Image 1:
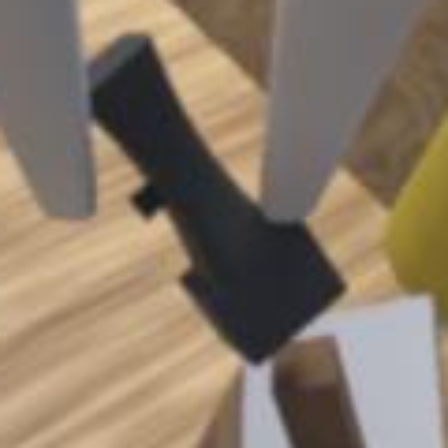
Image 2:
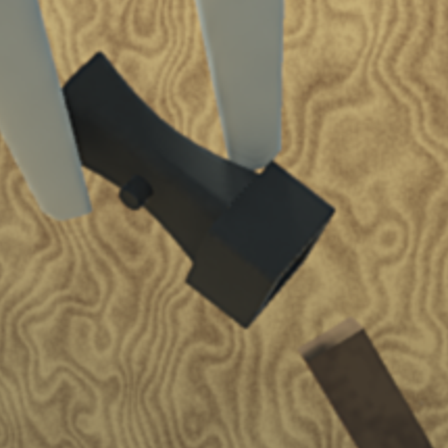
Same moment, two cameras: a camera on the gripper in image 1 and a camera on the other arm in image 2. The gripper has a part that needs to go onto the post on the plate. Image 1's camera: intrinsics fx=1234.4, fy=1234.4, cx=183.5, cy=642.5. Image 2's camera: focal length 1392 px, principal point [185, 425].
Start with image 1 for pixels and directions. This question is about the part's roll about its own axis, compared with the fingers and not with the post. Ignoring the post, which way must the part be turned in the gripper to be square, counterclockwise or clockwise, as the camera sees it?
It must be turned clockwise in the gripper.
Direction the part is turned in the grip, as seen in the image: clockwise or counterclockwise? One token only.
counterclockwise
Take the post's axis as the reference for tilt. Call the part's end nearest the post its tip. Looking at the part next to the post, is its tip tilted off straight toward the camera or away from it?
Its tip is tilted off toward the camera.
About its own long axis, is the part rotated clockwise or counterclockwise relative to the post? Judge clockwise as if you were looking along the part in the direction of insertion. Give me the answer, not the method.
counterclockwise
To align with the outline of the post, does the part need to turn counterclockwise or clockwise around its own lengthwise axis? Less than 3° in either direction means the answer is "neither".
clockwise
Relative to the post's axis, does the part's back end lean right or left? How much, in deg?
16° left
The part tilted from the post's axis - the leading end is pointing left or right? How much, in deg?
16° right
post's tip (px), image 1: [302, 363]
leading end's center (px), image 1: [284, 317]
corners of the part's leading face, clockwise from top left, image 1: [221, 342], [309, 267], [352, 289], [256, 370]
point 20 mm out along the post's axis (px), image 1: [266, 250]
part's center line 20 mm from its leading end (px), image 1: [190, 184]
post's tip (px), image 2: [329, 338]
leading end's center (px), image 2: [290, 271]
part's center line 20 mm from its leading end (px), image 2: [169, 176]
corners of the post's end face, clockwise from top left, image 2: [296, 349], [351, 315], [363, 328], [306, 362]
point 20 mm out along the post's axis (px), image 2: [253, 209]
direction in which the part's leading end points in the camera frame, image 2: [0.78, 0.62, -0.07]
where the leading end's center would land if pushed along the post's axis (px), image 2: [332, 342]
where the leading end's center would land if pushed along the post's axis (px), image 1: [303, 376]
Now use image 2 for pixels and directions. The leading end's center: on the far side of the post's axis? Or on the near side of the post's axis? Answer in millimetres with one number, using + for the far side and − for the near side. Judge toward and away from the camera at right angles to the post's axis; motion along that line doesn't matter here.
-2.2
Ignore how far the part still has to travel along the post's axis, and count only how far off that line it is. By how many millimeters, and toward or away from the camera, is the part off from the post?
2.2 mm toward the camera.
